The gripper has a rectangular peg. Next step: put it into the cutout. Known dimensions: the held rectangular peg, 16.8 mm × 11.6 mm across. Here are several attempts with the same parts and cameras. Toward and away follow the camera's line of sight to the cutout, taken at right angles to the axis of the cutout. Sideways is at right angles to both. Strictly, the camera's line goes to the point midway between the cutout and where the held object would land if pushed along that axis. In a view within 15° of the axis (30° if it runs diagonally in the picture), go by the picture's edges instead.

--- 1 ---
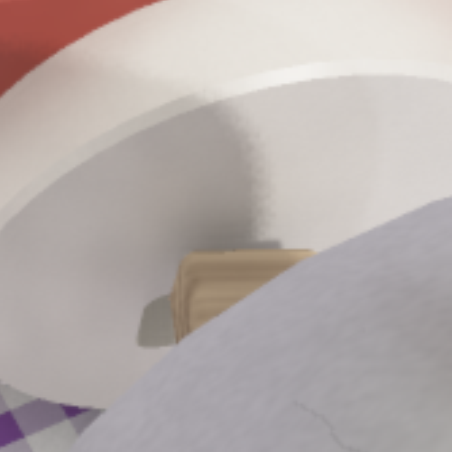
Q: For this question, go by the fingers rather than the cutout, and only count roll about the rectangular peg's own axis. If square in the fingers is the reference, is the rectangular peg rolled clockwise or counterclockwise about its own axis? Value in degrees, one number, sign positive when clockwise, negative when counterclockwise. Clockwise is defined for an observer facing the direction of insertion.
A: 0
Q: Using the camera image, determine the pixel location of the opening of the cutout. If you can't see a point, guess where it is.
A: [209, 315]

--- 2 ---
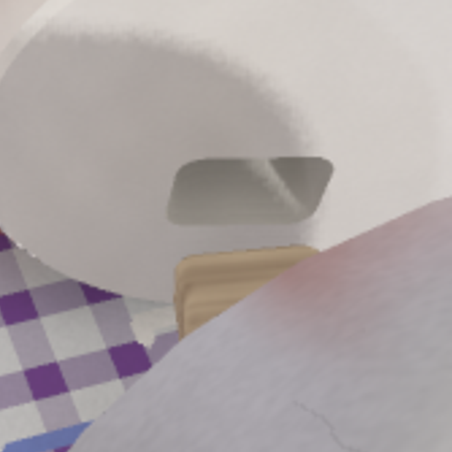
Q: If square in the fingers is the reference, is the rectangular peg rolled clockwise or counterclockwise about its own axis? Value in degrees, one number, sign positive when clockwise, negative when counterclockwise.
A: -8
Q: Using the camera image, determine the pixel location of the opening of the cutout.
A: [247, 192]

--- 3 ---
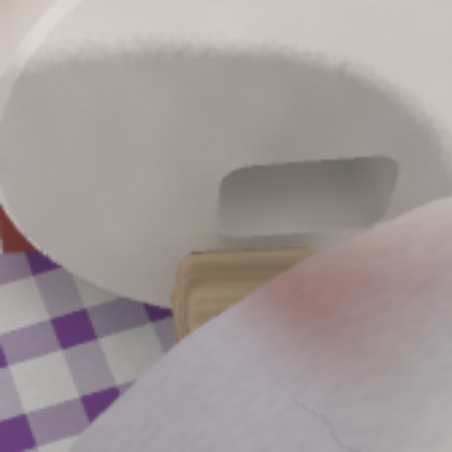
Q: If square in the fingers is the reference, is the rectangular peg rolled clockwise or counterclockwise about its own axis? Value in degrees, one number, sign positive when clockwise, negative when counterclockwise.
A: -2
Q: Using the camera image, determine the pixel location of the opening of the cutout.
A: [304, 198]

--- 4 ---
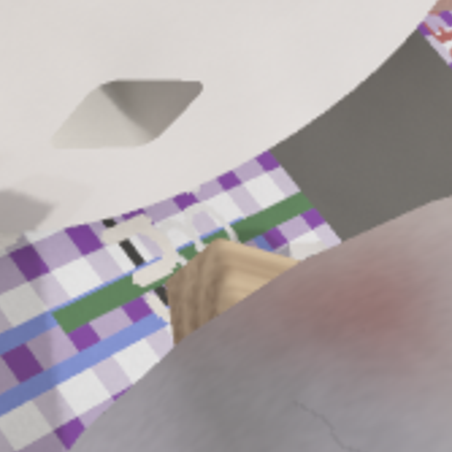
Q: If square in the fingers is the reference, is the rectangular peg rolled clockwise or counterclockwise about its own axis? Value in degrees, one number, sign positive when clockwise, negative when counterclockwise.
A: 26
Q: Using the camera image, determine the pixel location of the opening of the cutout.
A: [126, 115]

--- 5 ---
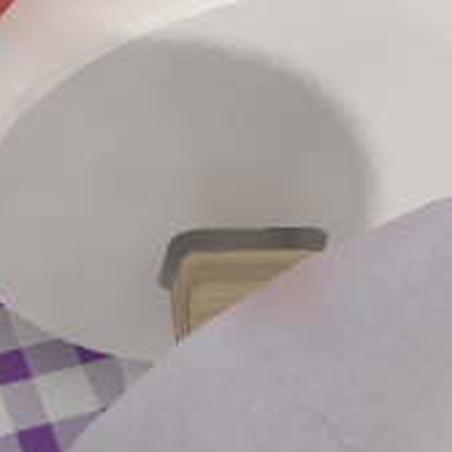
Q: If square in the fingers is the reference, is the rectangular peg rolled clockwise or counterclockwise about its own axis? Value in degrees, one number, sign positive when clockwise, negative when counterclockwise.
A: 0
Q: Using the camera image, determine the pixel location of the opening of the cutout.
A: [241, 260]
